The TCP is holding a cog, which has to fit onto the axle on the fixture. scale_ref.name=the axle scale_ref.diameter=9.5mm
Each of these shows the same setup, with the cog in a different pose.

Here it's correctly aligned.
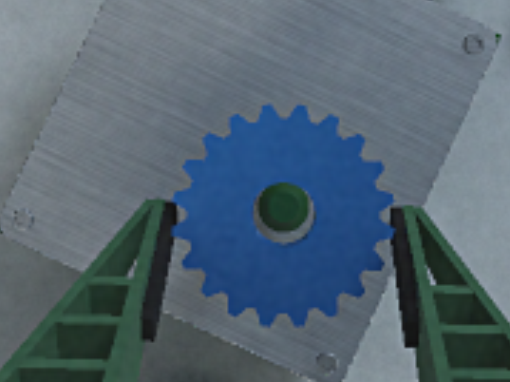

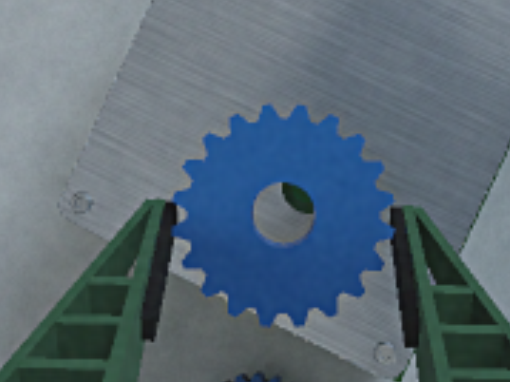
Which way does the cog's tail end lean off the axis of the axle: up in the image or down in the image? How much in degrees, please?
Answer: 0°

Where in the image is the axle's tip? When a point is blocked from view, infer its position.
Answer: (307, 186)

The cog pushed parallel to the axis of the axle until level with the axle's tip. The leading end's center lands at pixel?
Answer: (295, 208)

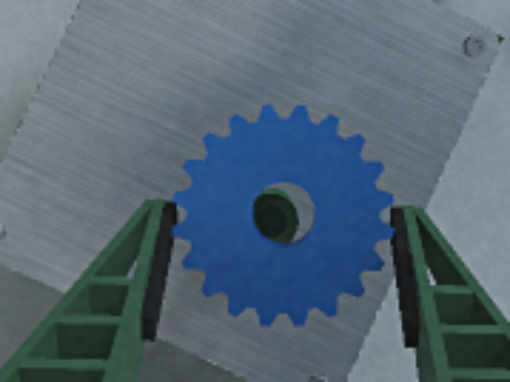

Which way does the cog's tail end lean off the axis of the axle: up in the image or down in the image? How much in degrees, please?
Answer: 0°

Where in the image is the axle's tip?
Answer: (270, 222)

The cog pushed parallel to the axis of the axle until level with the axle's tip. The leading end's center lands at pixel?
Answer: (283, 210)

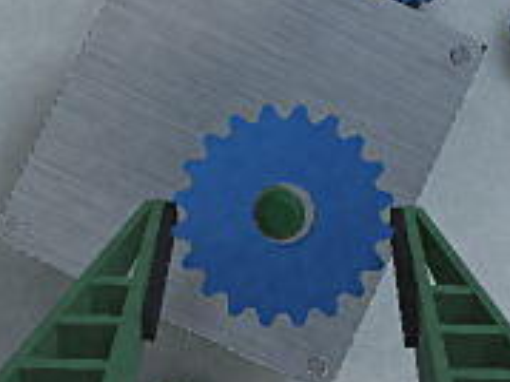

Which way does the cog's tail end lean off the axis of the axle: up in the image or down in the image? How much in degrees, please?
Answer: 0°

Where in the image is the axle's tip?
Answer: (280, 215)

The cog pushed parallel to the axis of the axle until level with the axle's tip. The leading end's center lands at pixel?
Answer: (280, 205)

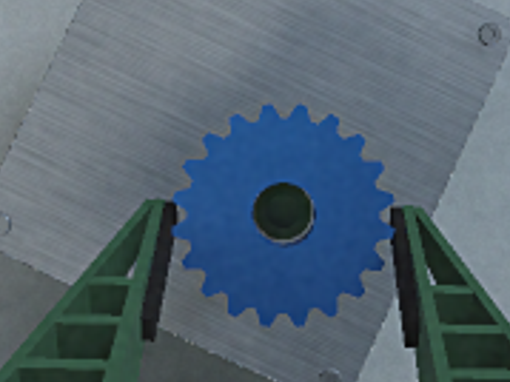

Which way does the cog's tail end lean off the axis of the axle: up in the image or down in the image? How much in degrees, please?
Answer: 0°

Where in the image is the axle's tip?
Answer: (283, 211)

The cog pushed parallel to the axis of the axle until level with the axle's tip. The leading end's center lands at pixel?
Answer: (283, 211)

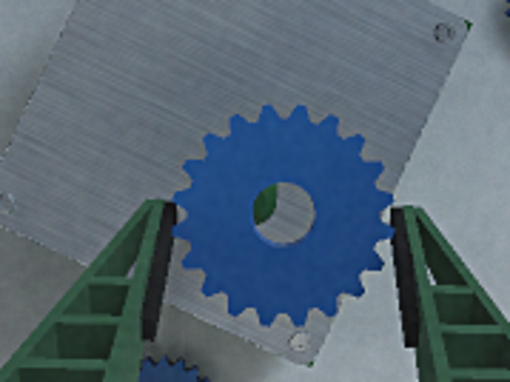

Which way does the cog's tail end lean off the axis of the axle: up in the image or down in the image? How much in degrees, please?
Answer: 3° up

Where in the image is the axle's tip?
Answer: (251, 201)

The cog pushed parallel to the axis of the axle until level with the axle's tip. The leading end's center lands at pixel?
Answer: (283, 198)
